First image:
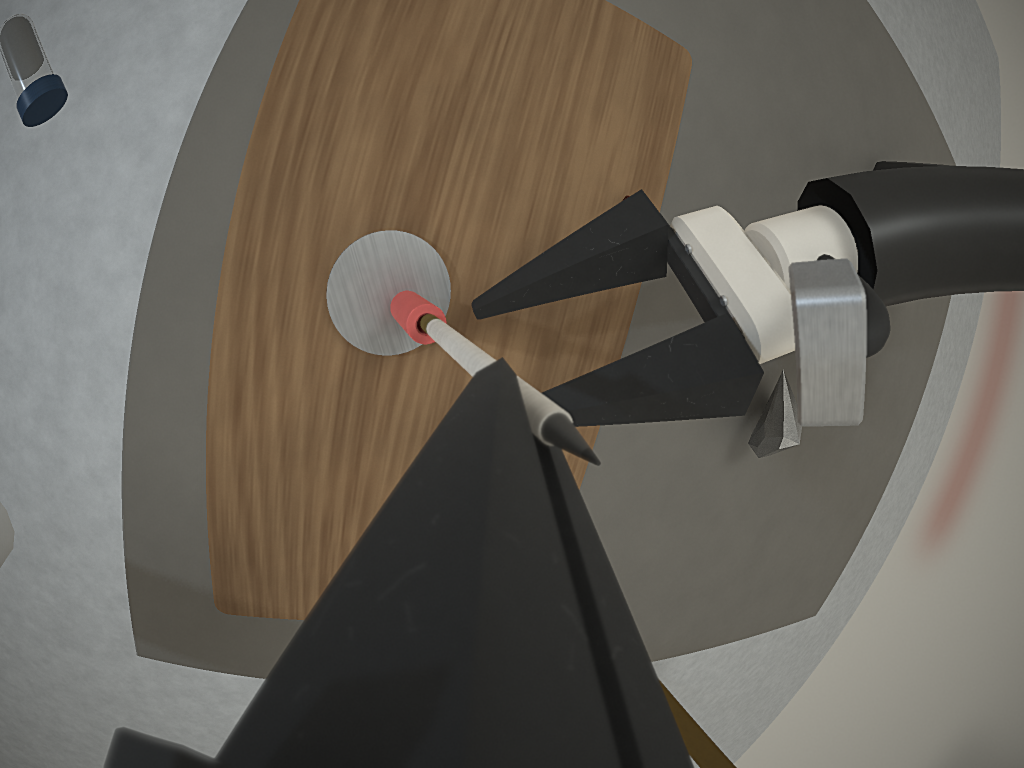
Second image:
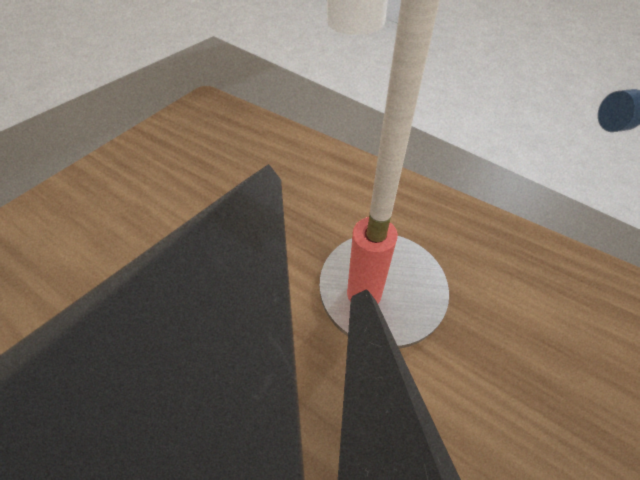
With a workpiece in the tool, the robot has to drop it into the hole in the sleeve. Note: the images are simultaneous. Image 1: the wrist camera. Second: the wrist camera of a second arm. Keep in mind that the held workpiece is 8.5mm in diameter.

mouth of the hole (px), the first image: (426, 324)
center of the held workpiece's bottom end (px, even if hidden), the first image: (428, 322)
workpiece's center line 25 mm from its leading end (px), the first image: (442, 333)
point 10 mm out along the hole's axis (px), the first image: (431, 328)
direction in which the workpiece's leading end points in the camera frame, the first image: [-0.38, -0.30, 0.88]
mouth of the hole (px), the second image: (375, 233)
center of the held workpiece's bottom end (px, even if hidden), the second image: (376, 235)
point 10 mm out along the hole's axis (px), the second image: (377, 217)
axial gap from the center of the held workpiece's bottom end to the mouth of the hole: 0.2 mm
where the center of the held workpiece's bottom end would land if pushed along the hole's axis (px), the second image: (376, 235)
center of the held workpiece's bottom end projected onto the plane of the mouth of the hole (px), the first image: (428, 322)

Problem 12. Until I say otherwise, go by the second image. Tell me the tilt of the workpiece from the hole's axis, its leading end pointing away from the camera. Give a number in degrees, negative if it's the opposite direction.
0

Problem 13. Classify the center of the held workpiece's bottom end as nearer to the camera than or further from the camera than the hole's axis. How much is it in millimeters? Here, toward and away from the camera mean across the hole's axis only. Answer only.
1.1 mm nearer

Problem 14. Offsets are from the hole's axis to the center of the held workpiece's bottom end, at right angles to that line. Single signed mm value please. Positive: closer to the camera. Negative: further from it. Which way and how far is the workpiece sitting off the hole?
1.1
